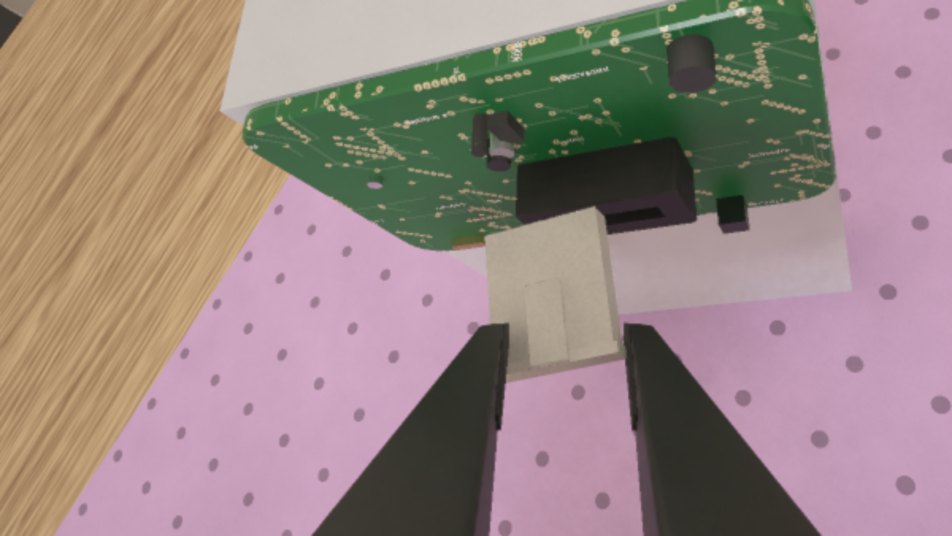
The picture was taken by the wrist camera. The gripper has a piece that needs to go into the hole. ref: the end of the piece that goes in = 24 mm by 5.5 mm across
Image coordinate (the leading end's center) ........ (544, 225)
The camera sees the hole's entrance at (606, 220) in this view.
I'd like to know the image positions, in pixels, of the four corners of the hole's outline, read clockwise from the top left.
(549, 222), (658, 206), (665, 217), (559, 232)
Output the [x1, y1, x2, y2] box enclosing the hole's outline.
[549, 206, 665, 232]
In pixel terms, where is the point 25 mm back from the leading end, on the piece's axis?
(556, 347)
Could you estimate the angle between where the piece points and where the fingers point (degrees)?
31°
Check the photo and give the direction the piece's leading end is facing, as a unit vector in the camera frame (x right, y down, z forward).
[-0.10, -0.88, 0.45]
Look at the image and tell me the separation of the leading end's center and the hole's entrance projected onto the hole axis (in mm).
6 mm
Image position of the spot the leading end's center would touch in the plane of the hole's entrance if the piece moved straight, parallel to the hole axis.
(544, 200)
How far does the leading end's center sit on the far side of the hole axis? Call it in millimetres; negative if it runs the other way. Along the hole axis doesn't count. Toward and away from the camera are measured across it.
-11
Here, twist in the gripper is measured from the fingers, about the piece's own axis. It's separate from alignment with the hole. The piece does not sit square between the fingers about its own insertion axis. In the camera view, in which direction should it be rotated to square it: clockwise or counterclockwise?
Clockwise
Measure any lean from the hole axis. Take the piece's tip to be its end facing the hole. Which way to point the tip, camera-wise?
Toward the camera.
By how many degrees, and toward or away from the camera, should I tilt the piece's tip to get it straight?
2 degrees, toward the camera.
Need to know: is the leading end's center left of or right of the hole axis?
Left
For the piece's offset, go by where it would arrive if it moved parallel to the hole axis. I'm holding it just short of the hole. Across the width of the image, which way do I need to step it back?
To the right.
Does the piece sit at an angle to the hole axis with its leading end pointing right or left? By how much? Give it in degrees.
Left, 6°
